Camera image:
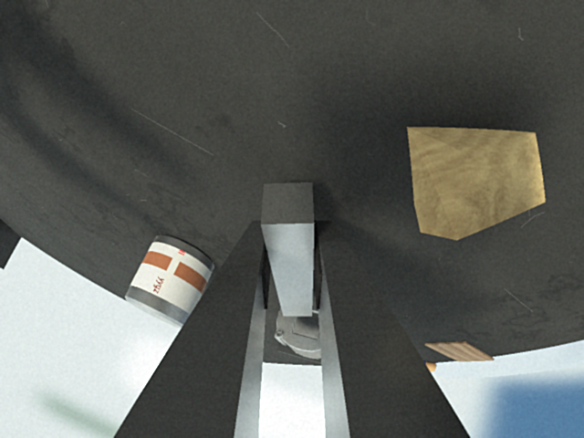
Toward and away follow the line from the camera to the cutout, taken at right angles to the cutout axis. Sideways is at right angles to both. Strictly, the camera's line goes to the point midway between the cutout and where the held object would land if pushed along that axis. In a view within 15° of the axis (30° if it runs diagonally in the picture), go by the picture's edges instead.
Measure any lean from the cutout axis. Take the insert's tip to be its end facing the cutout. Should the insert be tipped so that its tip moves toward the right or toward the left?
Its tip should move toward the right.
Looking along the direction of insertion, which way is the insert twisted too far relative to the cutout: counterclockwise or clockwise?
counterclockwise
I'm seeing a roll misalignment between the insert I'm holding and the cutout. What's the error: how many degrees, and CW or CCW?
18° CCW
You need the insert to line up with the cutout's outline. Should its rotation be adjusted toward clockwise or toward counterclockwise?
It should be adjusted toward clockwise.
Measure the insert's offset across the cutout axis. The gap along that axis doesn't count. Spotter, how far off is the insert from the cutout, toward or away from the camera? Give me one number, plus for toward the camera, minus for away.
-6.0 mm
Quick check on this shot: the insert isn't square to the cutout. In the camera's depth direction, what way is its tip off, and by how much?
Away from the camera, 5°
